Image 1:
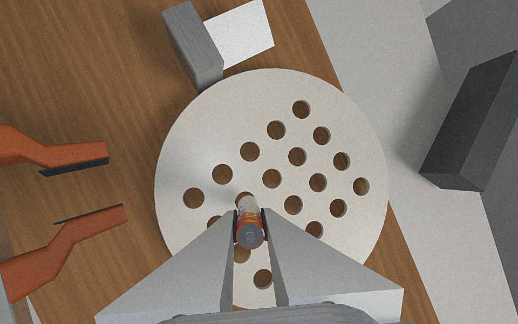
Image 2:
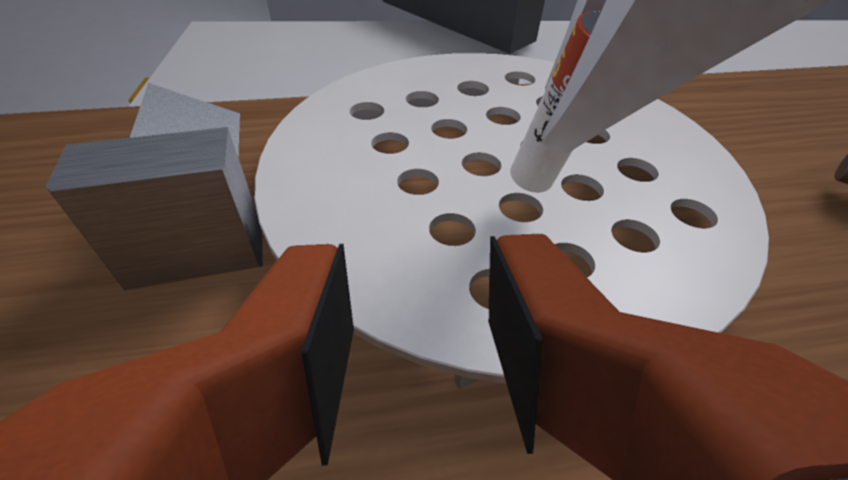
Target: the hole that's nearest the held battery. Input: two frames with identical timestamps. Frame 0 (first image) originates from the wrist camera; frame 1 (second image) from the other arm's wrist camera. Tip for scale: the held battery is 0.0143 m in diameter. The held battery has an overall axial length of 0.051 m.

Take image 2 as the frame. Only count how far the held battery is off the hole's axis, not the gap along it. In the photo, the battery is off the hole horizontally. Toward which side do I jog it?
The left side
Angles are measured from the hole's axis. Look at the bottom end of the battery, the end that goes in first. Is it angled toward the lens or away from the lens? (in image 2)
away
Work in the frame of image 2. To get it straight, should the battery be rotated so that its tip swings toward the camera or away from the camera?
Toward the camera
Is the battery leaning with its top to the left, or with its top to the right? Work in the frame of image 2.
Top to the right
